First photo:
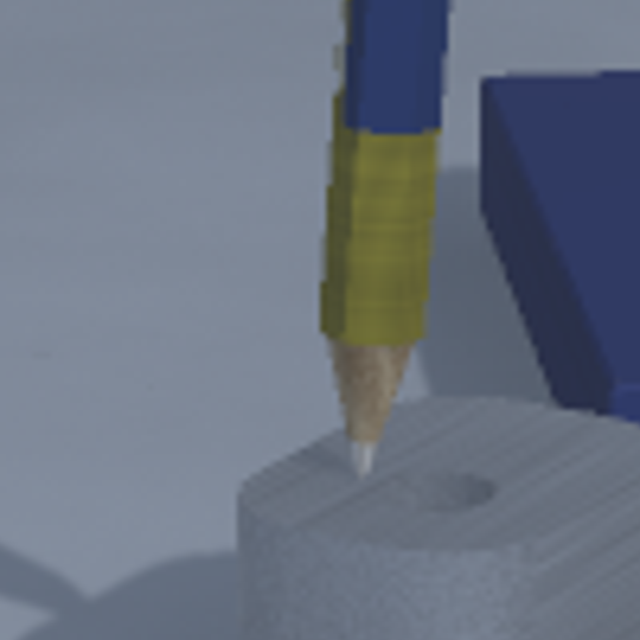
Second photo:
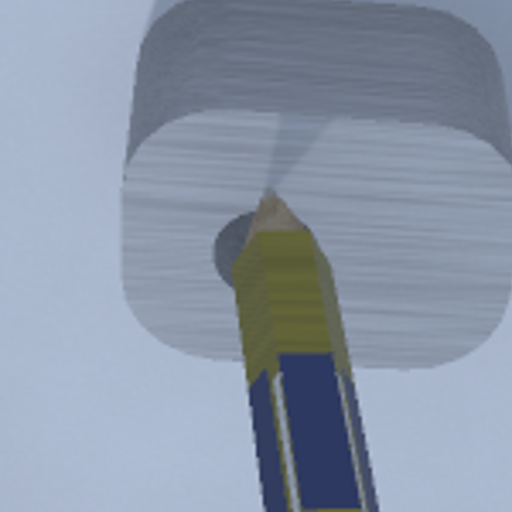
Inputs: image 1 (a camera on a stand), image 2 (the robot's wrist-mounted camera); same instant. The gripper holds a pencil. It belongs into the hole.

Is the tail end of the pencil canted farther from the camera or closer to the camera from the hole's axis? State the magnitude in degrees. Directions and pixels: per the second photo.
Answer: 1.3° farther
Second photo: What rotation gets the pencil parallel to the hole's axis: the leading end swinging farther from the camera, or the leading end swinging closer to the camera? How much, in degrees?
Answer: 1.3° farther
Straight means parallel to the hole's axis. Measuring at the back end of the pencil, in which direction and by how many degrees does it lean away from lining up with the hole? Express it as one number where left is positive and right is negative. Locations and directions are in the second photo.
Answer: -5.7°
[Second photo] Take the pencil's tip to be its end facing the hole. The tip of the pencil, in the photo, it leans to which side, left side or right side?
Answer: left
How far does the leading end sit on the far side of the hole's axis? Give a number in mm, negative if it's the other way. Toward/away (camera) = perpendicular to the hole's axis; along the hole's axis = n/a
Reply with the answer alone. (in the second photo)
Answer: -8.0
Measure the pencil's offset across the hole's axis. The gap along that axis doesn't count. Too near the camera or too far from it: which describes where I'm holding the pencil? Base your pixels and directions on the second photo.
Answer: Too near the camera.
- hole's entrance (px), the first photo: (436, 491)
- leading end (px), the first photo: (361, 474)
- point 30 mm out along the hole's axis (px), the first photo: (440, 160)
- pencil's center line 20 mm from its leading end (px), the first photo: (377, 254)
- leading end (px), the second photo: (269, 190)
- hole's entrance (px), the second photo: (266, 255)
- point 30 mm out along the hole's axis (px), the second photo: (264, 441)
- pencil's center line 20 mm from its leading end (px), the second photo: (289, 311)
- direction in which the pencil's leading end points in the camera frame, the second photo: [-0.18, -0.66, 0.73]
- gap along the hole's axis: 0.2 mm
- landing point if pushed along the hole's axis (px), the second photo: (269, 189)
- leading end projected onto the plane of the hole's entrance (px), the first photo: (361, 476)
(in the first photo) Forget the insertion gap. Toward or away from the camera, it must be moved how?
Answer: Toward the camera
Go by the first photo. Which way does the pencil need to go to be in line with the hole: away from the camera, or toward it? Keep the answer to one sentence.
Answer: It needs to go toward the camera.
